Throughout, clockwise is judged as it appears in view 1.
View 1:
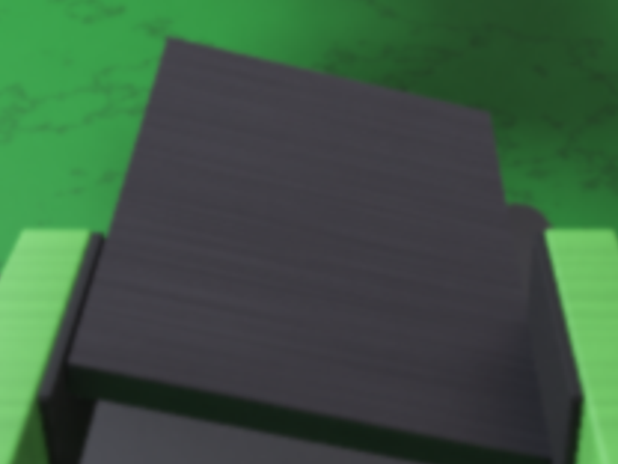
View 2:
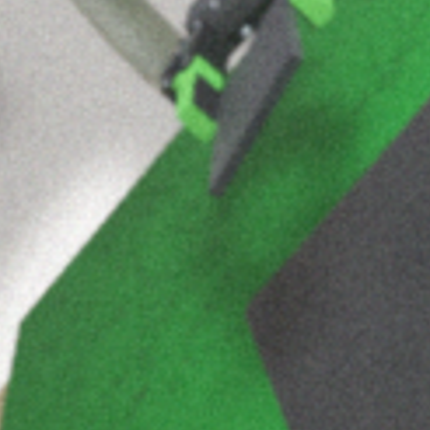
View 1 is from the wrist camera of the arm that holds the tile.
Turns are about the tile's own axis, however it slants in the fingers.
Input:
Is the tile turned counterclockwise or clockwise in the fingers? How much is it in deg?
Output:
Clockwise, 14.5 deg

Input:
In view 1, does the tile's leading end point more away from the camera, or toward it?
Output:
Away

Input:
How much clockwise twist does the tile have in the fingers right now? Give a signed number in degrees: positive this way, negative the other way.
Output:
14.5
